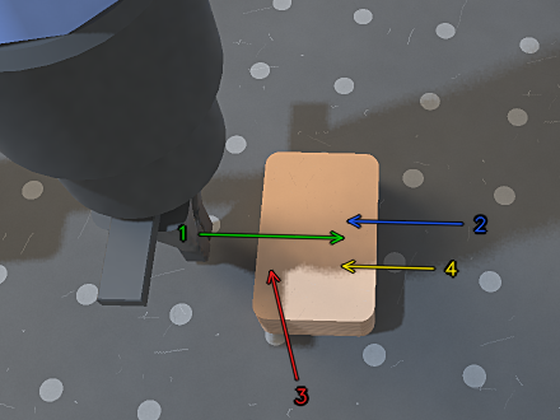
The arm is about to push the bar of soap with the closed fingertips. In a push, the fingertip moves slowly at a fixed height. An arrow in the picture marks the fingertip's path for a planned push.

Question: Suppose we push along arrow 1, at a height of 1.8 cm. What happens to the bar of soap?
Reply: It slides along with almost no turn.
